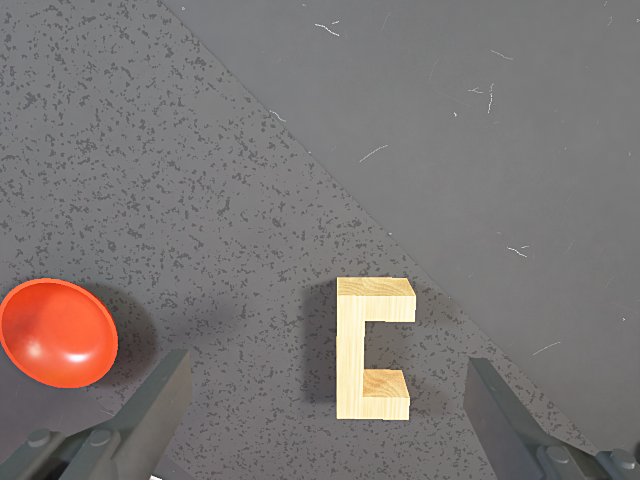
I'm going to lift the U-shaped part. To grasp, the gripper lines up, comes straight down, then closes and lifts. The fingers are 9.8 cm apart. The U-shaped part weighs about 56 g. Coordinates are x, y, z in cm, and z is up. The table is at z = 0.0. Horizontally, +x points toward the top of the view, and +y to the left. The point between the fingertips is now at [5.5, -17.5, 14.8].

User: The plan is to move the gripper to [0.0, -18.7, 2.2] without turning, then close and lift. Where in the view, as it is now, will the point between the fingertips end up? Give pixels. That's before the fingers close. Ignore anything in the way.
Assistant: [346, 340]

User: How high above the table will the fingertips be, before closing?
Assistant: 2.2 cm

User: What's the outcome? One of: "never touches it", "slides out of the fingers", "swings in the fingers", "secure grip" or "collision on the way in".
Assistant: secure grip
